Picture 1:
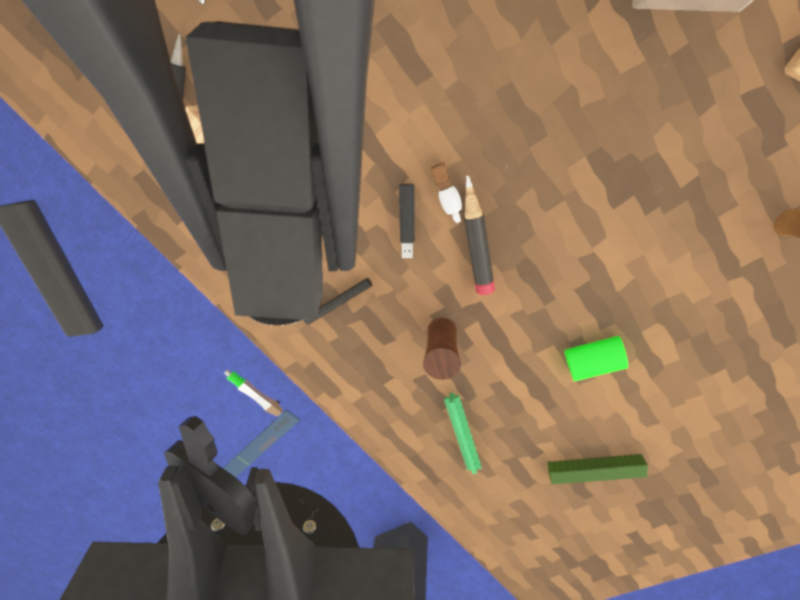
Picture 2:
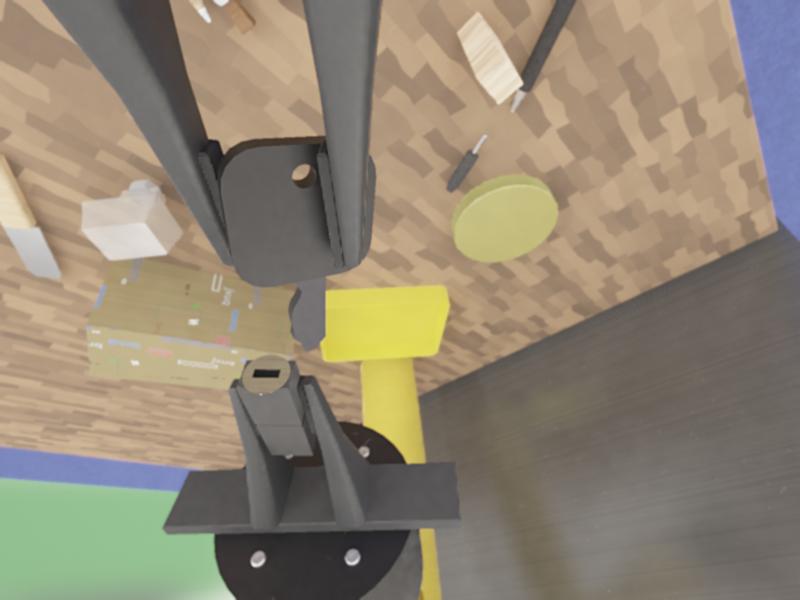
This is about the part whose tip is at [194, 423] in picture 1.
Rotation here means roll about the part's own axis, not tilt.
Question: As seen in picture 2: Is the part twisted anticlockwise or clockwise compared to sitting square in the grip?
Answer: Anticlockwise

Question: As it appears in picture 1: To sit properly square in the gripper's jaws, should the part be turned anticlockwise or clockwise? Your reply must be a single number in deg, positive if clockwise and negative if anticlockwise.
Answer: -29

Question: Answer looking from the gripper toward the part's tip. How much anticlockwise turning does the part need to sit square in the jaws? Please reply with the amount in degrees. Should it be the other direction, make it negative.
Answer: -29
